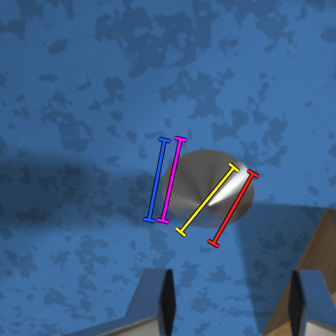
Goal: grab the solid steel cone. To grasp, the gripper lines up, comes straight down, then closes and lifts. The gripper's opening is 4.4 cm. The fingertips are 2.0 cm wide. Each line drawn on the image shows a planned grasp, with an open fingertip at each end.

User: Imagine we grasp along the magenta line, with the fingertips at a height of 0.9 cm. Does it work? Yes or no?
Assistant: No
